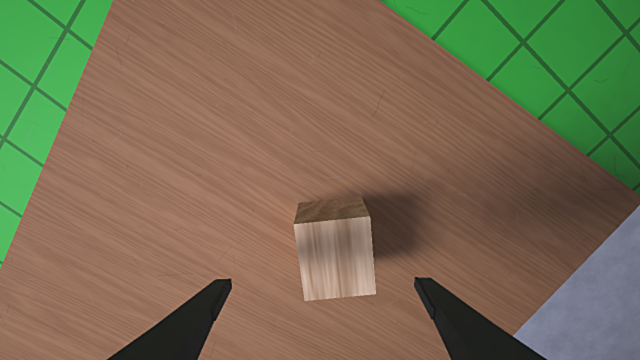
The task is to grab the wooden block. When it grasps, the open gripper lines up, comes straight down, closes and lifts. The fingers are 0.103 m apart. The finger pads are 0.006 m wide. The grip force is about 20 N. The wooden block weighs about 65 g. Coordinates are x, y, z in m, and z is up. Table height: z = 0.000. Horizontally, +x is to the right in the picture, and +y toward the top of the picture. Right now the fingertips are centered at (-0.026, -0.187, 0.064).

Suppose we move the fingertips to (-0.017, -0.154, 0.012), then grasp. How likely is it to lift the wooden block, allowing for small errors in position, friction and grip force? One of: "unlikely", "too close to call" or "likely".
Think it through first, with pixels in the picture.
Open fingertips: (262, 199) and (406, 197)
Their height above the table: 0.012 m
Way in: clear.
The fingers overlap it by 0.030 m from their tips.
They meet a corner or a slope.
That's too steep for friction to hold.
Answer: unlikely

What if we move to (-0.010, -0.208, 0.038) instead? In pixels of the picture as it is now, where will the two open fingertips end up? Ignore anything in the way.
(268, 287) and (422, 286)

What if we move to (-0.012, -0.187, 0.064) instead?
(256, 282) and (438, 281)

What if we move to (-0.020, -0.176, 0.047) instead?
(248, 250) and (417, 249)
